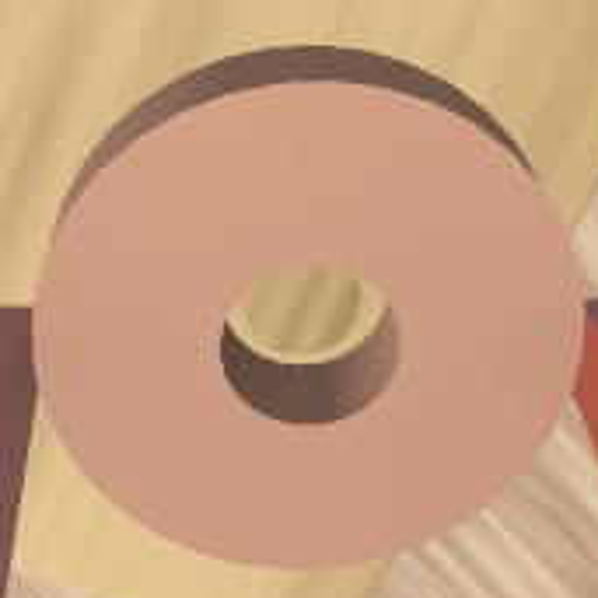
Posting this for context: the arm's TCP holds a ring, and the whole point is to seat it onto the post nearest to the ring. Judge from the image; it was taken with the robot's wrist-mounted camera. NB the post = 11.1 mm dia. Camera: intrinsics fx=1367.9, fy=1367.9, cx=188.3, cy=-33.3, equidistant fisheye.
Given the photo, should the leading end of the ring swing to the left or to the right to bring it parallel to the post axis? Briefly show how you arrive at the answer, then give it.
Leading end at (304, 291)
10 mm back along its center line: (310, 342)
If it were straight, that would be at (313, 341)
The difference has a component of 3.3 px to the left
At about 11.91 px/mm, that's 3.3 / 11.91 = 0.3 mm
Its tail end leans asin(0.3 / 10) = 2° that way, so its leading end points to the right
=> left
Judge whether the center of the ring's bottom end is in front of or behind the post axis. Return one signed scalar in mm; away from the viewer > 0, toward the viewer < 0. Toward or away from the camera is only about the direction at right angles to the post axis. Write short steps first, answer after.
Leading end at (304, 291), post at (301, 302)
Gap along the axis ≈ 2.0 mm
Pushed straight on, it lands at (302, 282)
Its miss has a component of 19.1 px toward the viewer
Scale that way ≈ 9.67 px/mm
Offset = 19.1 / 9.67 = 2.0 mm
=> -2.0
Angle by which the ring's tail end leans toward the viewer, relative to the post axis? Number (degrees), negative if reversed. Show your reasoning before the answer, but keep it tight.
Leading end at (304, 291)
10 mm back along its center line: (310, 342)
If it were straight, that would be at (313, 341)
The difference has a component of 0.0 px toward the viewer
At about 10.4 px/mm, that's 0.0 / 10.4 = 0.0 mm
Its tail end leans asin(0.0 / 10) = 0° that way
=> 0
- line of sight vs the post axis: 26°
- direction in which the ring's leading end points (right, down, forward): [0.03, -0.21, 0.98]
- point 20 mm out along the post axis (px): (320, 409)
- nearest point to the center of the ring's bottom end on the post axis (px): (303, 311)
